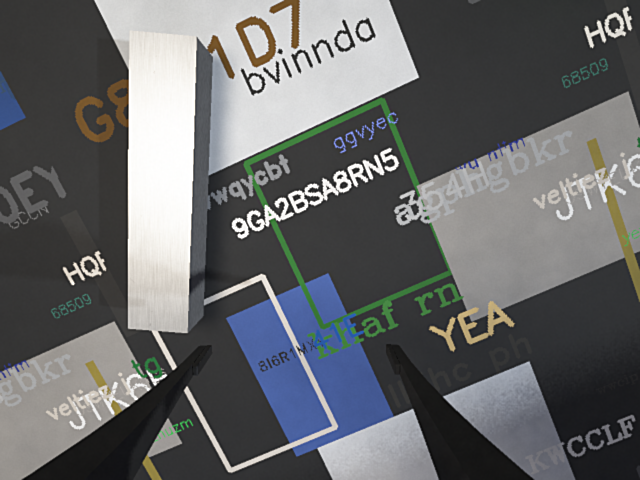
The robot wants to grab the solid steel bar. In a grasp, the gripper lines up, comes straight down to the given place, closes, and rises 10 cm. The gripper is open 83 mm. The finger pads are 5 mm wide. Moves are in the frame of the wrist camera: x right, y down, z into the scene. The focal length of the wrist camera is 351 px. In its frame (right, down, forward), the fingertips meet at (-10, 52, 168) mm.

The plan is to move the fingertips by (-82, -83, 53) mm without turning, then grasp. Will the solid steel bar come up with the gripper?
Yes.
